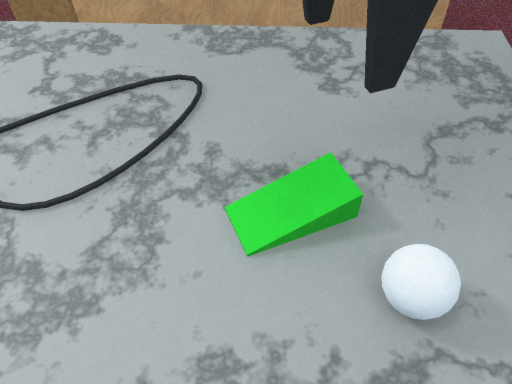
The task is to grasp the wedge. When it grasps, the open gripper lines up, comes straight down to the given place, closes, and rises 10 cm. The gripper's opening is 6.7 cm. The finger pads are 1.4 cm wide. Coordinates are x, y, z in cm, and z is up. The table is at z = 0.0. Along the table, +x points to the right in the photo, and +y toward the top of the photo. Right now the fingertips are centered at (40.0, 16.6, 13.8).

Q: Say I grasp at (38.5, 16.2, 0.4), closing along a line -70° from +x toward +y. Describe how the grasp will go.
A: It's held firmly, and lifts cleanly.

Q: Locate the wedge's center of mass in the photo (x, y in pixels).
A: (305, 200)
